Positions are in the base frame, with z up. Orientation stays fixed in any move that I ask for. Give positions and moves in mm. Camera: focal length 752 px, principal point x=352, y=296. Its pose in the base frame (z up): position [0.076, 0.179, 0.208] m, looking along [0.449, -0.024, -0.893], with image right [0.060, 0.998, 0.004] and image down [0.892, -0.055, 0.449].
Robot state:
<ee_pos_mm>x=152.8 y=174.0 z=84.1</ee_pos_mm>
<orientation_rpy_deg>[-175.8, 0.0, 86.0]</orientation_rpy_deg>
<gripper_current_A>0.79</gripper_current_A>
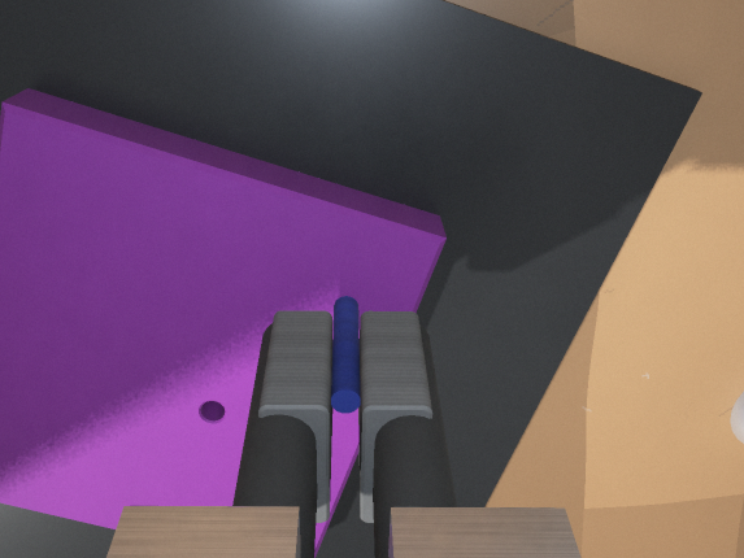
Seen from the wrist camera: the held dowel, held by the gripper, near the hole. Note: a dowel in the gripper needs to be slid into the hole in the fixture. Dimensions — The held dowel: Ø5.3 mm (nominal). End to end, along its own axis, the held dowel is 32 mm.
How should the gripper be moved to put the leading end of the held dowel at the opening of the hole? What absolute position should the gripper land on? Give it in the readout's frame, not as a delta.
x=178.8 y=141.5 z=82.9

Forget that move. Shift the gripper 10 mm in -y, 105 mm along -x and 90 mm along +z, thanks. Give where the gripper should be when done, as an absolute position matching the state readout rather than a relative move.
x=47.8 y=164.0 z=174.1
